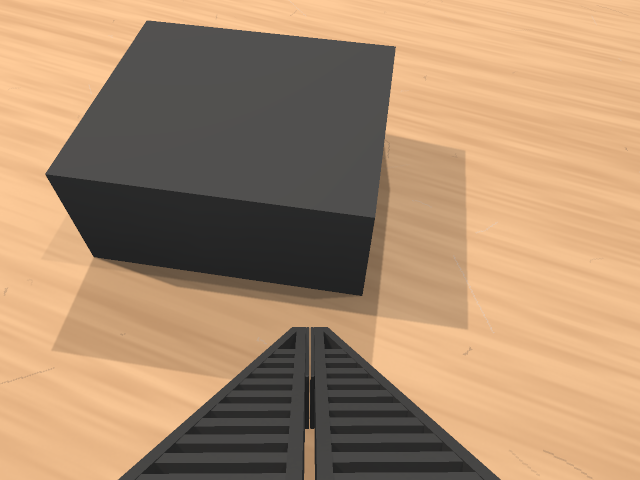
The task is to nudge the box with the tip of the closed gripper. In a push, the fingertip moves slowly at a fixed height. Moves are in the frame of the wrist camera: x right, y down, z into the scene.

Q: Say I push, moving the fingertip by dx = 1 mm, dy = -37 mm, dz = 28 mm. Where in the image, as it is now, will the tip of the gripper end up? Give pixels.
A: [313, 207]

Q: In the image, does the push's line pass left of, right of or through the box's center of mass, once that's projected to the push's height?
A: Right of it

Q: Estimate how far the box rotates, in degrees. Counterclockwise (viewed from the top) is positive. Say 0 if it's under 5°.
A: 15

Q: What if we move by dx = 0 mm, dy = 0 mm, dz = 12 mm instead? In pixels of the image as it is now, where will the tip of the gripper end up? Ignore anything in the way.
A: [310, 340]
